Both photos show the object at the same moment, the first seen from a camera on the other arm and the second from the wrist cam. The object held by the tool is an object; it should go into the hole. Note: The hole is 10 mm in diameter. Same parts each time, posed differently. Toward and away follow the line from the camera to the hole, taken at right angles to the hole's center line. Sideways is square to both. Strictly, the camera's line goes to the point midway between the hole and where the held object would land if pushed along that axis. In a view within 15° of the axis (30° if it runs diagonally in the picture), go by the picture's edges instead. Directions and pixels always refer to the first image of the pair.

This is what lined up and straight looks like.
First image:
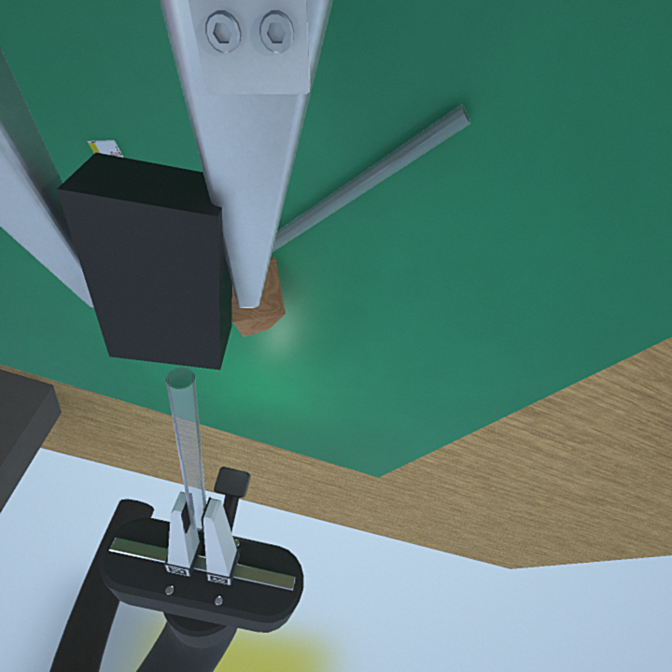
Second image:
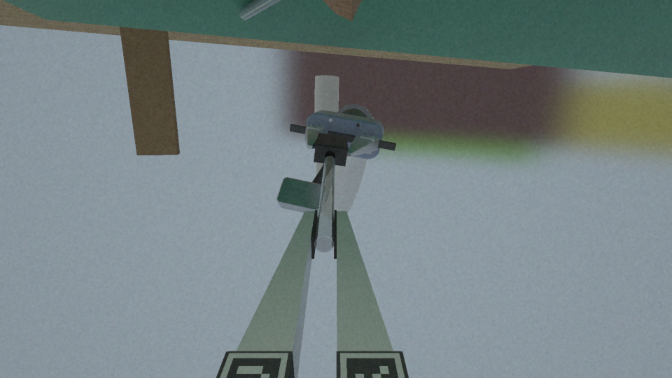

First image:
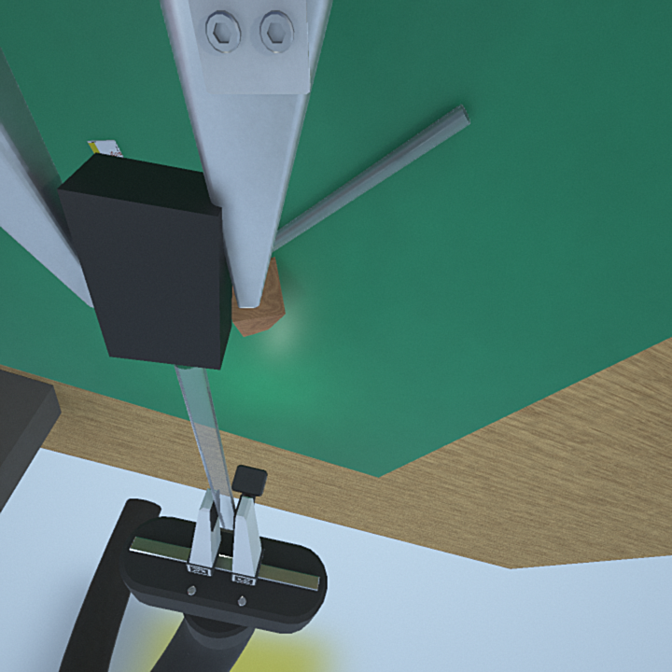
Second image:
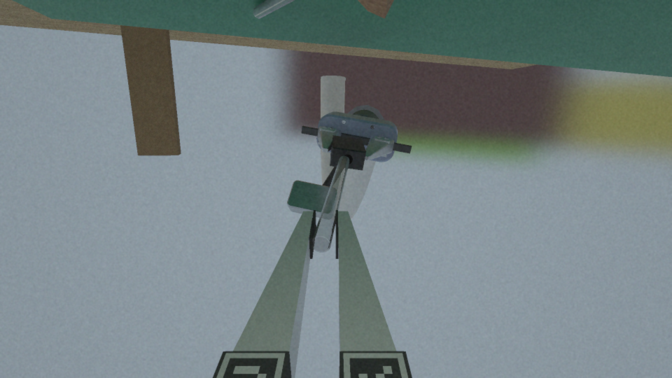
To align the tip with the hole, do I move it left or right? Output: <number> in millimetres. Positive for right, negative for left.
-2.9
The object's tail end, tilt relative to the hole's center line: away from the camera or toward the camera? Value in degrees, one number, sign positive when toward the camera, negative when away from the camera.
3
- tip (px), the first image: (188, 358)
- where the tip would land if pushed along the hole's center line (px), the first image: (186, 344)

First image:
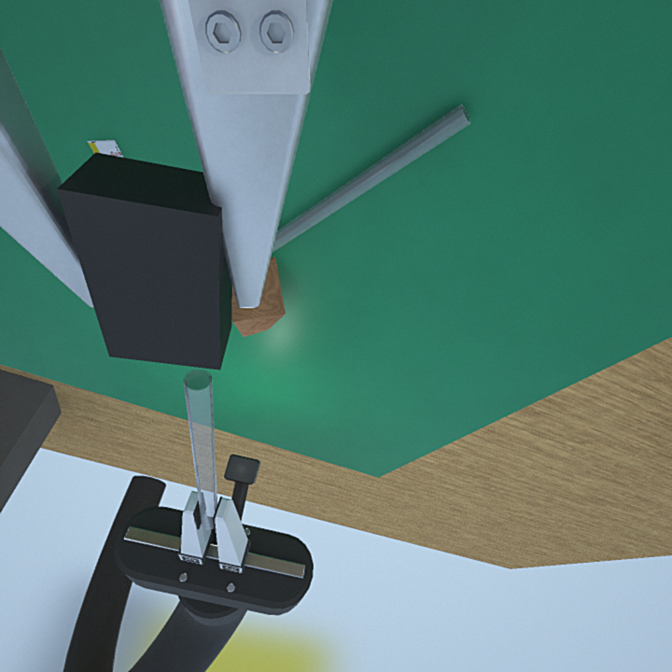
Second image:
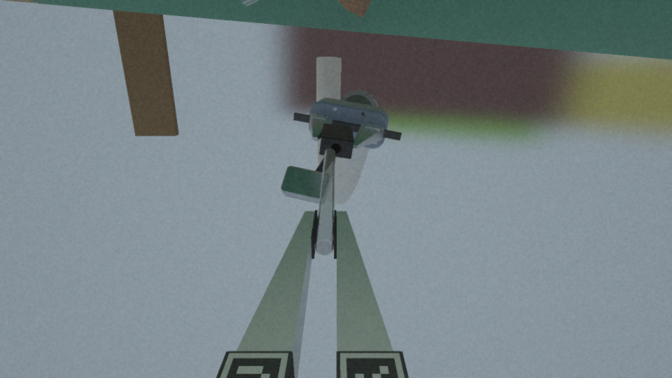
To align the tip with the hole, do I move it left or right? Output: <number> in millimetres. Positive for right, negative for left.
-5.4
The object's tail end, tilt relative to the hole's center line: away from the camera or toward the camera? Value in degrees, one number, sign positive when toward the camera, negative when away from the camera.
0
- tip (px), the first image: (197, 379)
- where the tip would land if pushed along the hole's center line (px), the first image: (195, 344)

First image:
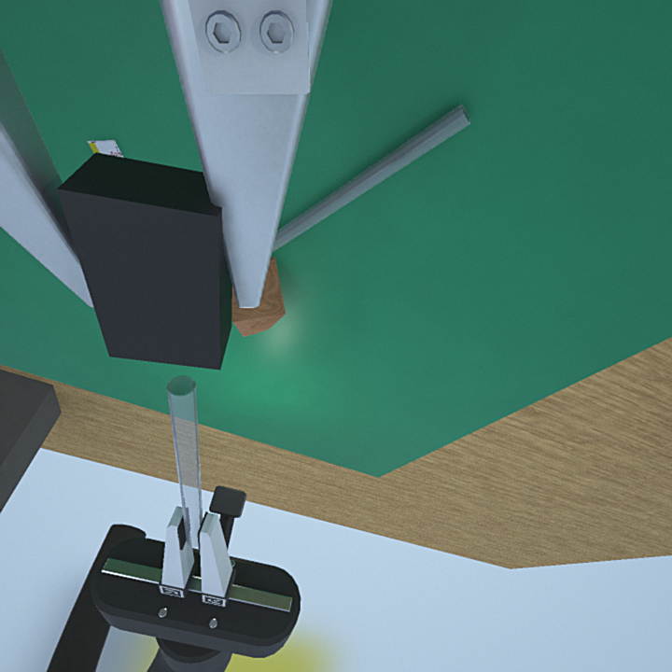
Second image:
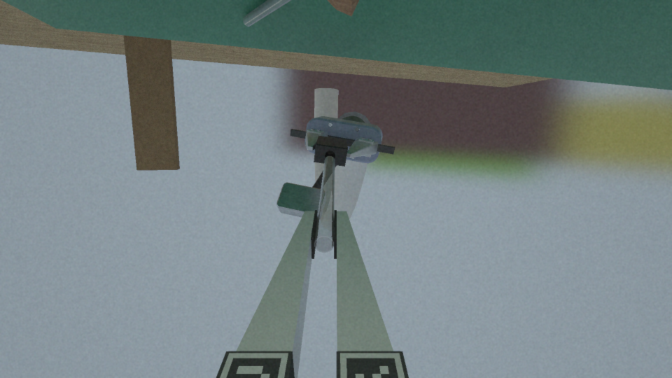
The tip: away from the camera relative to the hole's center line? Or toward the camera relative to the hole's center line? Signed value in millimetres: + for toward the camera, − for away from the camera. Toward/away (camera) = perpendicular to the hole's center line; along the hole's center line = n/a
0.0
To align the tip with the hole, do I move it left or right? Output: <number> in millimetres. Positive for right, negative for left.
0.0
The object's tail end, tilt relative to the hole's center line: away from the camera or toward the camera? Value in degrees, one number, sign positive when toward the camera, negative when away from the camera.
3
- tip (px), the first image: (181, 385)
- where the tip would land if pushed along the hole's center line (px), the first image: (176, 344)

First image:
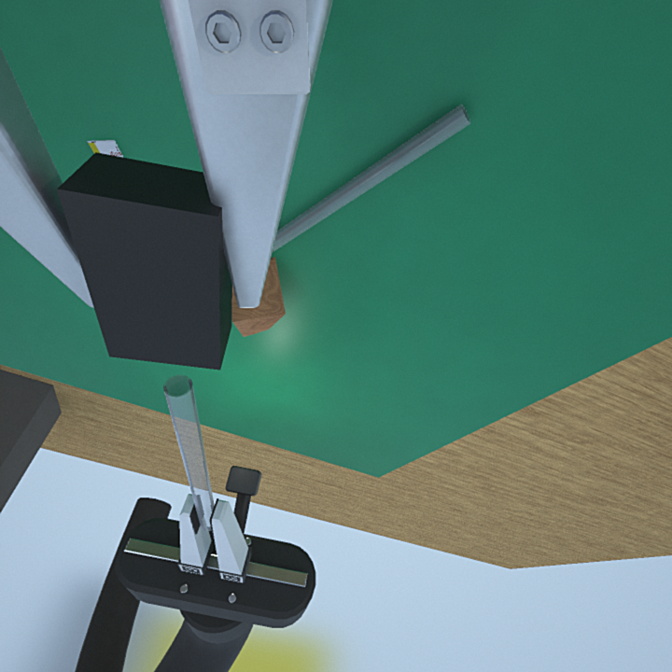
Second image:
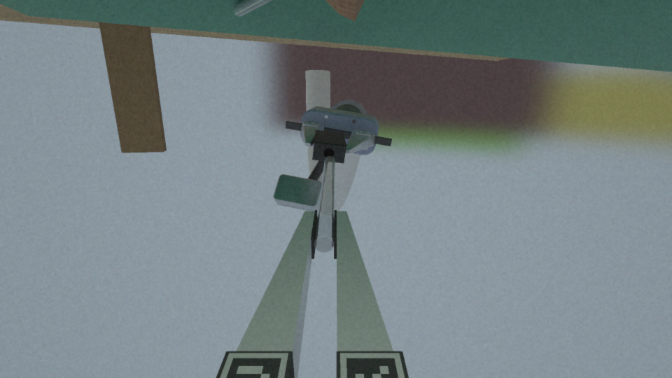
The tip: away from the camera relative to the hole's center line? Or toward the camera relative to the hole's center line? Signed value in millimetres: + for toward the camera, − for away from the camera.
1.0
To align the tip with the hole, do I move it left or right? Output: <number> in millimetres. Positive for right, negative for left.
1.1
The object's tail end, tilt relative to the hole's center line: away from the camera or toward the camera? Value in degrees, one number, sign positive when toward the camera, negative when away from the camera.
0
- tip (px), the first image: (178, 385)
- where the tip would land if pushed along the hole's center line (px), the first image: (172, 347)

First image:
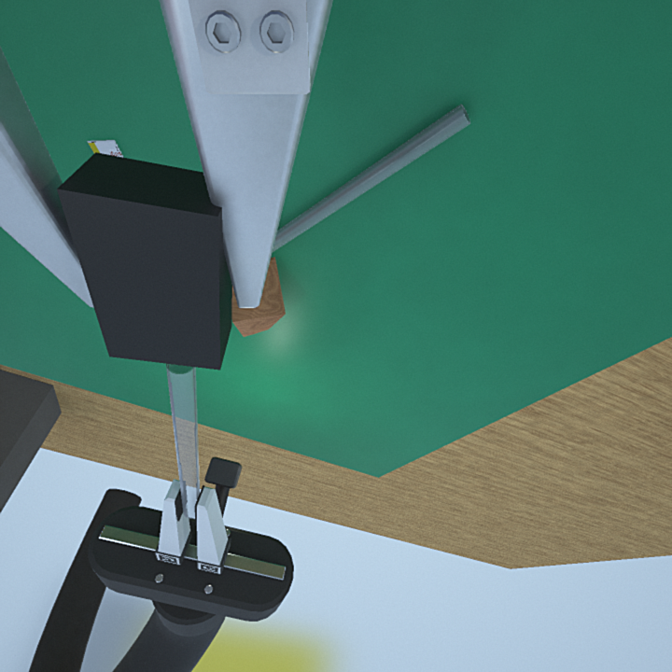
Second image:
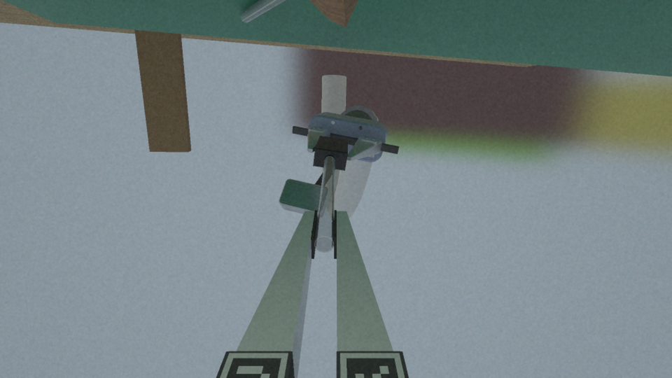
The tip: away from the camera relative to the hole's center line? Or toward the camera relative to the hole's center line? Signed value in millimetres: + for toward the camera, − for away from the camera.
-3.0
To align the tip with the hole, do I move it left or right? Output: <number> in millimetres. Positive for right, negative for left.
-0.7
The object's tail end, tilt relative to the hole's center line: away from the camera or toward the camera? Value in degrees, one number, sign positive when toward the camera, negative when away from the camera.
-1
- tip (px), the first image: (181, 363)
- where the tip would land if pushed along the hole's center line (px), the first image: (177, 336)
